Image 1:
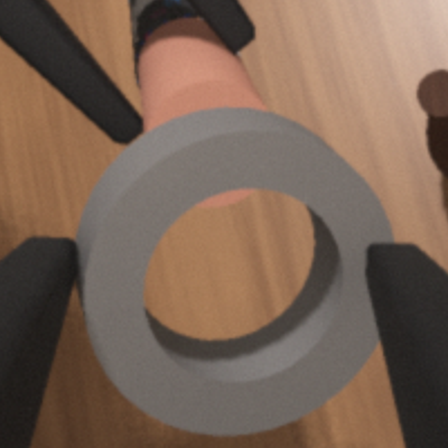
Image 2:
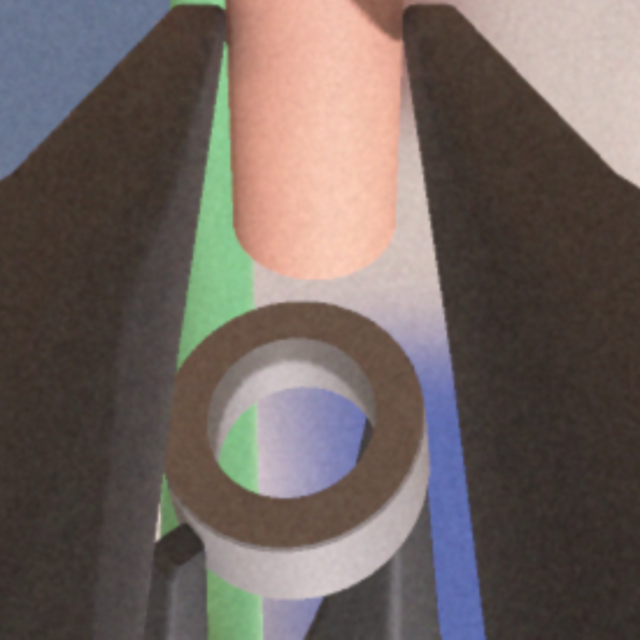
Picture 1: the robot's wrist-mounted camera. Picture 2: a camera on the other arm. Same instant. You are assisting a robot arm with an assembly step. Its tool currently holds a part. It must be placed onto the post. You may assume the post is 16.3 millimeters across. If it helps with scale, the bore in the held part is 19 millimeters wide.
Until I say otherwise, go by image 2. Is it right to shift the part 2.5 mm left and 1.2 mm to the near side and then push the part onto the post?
No. That move goes the wrong way. Swing the part's rear end 6 degrees left and 5 degrees to the near side, pivoting on its leading end. Shift the part 2.5 mm right and 1.2 mm to the near side. Then slide it straight on.
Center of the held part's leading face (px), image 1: (223, 251)
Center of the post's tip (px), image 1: (211, 144)
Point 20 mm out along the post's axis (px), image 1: (226, 195)
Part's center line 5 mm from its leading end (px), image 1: (234, 269)
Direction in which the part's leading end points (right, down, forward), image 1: [-0.22, -0.19, 0.96]
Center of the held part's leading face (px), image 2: (291, 413)
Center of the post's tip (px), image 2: (314, 216)
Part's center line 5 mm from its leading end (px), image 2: (295, 440)
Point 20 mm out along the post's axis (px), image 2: (314, 358)
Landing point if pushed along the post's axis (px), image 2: (288, 208)
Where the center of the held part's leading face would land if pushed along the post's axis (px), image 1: (201, 164)
